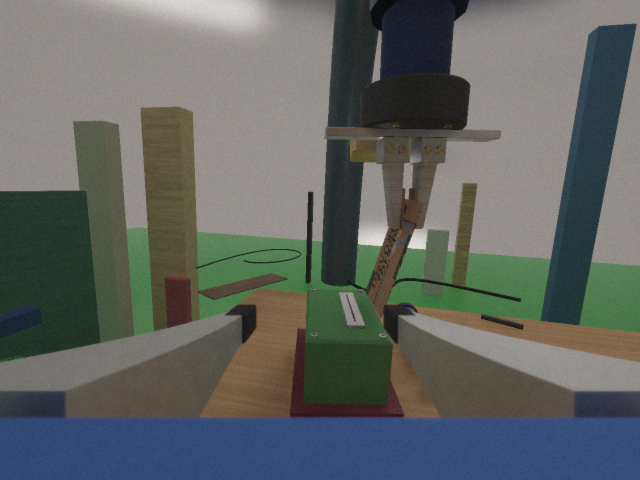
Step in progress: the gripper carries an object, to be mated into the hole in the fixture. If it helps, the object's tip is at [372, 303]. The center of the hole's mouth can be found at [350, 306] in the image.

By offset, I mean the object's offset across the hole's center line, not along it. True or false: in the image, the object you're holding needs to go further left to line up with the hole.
True
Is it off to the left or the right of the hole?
right
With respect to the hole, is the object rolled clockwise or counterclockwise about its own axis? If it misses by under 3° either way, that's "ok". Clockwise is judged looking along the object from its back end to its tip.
ok
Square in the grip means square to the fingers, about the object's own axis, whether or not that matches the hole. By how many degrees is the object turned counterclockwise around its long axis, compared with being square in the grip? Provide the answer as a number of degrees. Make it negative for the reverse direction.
0
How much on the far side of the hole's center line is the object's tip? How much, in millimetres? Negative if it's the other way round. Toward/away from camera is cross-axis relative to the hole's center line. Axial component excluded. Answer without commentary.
+5
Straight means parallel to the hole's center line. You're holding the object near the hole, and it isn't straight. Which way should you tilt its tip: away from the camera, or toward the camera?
away
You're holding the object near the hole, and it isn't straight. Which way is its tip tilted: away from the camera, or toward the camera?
toward
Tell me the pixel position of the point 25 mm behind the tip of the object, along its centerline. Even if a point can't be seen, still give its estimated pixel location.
[383, 274]
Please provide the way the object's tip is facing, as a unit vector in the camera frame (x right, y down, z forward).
[-0.30, 0.94, 0.16]
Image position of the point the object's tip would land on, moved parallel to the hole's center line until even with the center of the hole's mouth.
[372, 306]
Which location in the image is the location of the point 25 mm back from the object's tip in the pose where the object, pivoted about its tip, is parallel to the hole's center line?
[374, 273]
